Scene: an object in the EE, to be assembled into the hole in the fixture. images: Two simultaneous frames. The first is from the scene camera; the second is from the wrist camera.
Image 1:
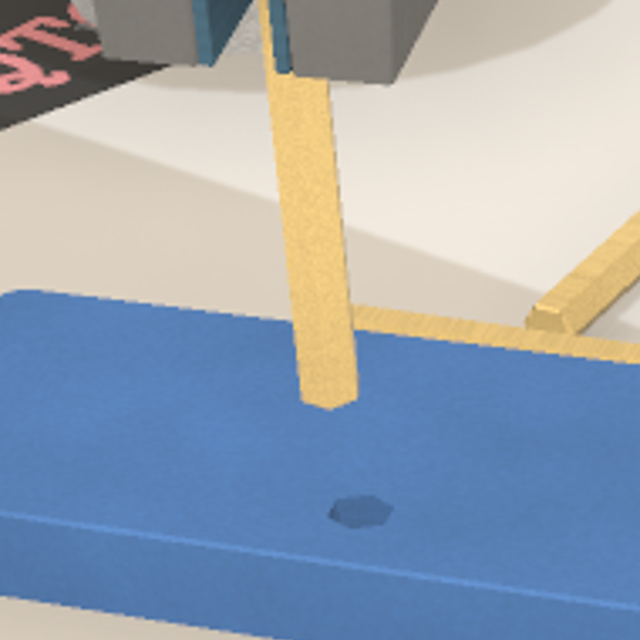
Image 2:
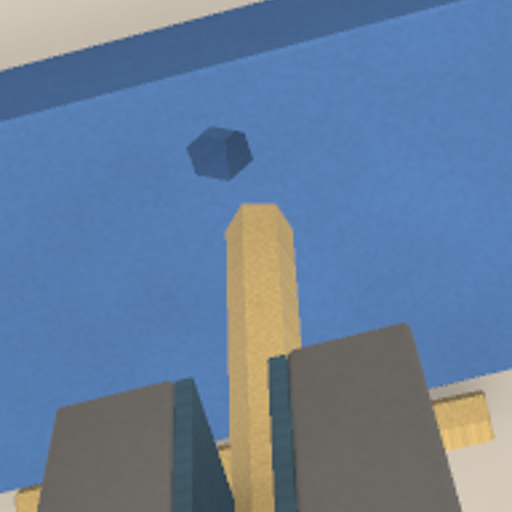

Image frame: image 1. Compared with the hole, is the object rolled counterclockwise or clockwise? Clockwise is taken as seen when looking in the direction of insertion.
counterclockwise

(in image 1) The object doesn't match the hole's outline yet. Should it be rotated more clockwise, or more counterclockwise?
It should be rotated more clockwise.

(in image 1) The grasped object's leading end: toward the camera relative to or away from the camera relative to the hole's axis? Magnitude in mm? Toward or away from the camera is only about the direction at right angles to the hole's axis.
away, 2 mm

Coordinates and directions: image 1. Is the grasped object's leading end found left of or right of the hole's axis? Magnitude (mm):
left, 2 mm

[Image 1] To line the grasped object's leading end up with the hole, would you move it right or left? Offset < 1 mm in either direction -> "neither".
right

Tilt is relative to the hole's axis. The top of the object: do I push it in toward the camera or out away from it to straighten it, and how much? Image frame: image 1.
Out away from the camera, 8.0 degrees

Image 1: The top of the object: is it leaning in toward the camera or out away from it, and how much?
In toward the camera, 8.0 degrees

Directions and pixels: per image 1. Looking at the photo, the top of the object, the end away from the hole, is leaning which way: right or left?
left

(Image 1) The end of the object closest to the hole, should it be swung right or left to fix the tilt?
It should be swung left.
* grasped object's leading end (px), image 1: (330, 393)
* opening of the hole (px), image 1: (360, 511)
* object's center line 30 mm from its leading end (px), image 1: (302, 125)
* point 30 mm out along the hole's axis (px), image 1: (349, 227)
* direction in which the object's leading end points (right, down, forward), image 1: [0.15, 0.82, 0.55]
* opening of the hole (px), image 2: (219, 153)
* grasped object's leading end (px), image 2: (259, 227)
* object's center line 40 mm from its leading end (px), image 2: (270, 474)
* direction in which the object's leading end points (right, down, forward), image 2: [-0.02, -0.50, 0.87]
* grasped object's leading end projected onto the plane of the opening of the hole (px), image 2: (251, 154)
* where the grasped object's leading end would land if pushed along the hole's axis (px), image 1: (335, 502)

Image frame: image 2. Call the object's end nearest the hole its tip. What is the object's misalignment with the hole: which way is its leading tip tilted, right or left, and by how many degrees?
Right, 1.6 degrees

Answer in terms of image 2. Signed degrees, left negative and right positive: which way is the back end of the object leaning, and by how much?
-1.6°

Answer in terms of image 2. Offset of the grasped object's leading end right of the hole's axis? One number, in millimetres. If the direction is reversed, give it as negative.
3

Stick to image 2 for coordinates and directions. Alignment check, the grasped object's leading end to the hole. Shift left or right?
left
